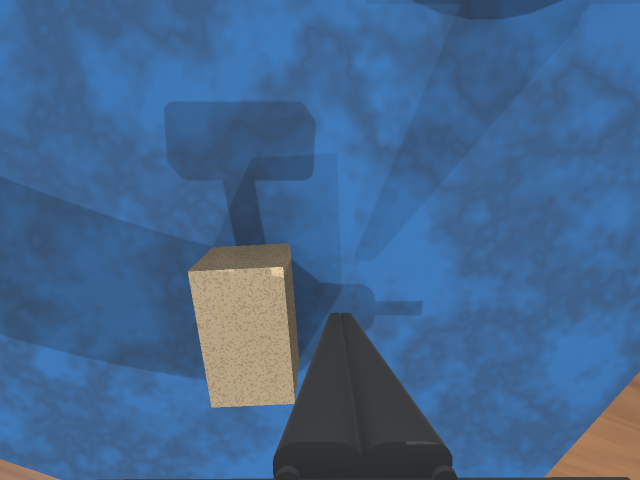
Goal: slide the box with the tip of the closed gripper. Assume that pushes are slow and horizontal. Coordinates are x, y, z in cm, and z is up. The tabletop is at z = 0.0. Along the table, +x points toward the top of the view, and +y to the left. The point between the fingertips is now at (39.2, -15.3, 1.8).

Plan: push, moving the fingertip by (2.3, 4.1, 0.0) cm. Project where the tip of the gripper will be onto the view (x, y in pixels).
(253, 272)

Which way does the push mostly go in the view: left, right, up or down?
left

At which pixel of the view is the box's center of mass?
(252, 322)

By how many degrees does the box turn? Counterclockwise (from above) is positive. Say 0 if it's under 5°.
31

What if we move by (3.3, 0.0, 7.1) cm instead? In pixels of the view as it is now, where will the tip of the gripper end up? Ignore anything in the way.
(359, 337)
